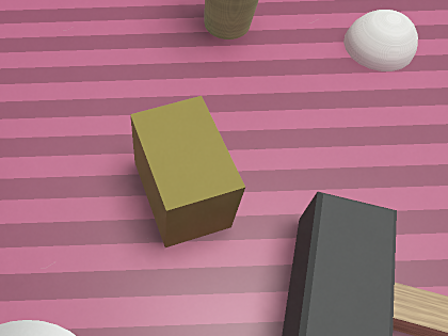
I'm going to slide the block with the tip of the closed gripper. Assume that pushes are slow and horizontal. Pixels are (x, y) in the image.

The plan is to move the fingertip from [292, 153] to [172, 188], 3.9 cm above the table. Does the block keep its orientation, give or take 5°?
No.
